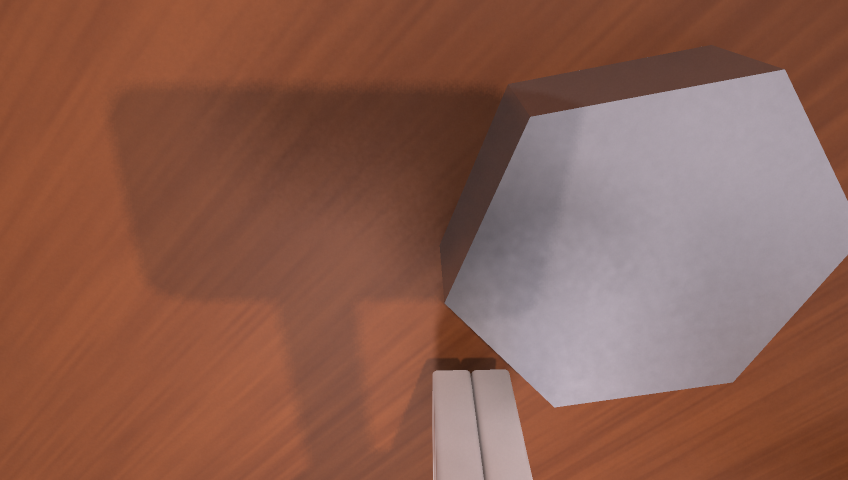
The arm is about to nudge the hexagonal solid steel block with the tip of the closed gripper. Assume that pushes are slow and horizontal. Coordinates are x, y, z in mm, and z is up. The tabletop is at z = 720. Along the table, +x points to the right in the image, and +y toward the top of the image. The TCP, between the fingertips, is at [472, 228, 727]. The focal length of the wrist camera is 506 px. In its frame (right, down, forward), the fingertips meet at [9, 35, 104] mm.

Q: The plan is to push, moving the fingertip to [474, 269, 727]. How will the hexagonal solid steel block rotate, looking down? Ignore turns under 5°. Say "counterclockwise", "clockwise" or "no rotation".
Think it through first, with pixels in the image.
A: The push goes from [468, 408] to [493, 231].
In the image, it goes mostly up.
The center of mass is at [626, 241]. Projected to the push's height, it's at [622, 235].
The push's line passes left of the center of mass.
Pushing up, left of the center of mass, turns it clockwise.
Answer: clockwise
